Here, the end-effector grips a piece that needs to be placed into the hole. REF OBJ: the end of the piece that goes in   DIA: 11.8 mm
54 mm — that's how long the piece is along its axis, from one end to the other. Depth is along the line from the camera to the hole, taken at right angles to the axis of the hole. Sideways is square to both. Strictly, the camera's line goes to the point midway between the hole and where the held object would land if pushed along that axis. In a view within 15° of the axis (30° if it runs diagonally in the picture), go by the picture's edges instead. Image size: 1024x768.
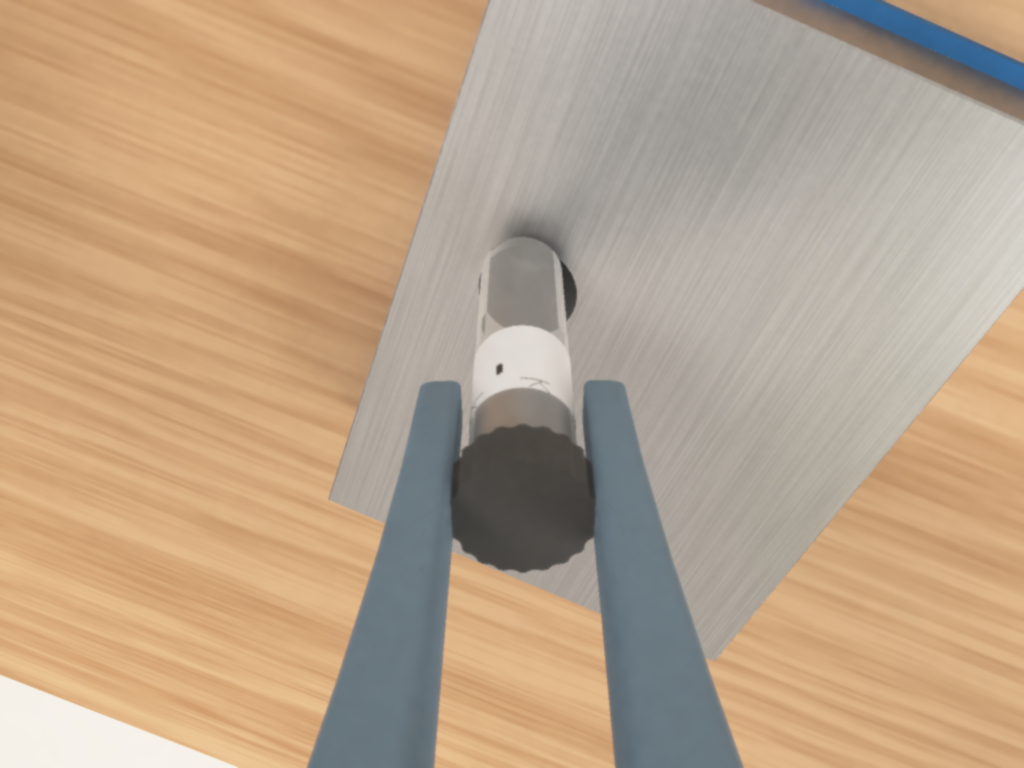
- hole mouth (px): (527, 291)
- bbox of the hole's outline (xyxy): [478, 245, 577, 335]
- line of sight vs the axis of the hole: 29.5°
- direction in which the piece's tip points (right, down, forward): [0.01, -0.56, 0.83]
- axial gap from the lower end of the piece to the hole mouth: 3.6 mm
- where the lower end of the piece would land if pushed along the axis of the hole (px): (526, 260)
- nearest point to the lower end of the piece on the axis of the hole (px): (522, 302)
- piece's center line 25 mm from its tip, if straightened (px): (482, 358)

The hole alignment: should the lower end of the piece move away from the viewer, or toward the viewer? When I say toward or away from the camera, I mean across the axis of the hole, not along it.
away

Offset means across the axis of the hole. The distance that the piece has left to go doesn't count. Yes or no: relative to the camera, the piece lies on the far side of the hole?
No

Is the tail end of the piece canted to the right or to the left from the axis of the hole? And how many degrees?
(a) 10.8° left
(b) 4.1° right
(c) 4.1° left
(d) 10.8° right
d

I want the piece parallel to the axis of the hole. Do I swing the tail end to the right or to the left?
left
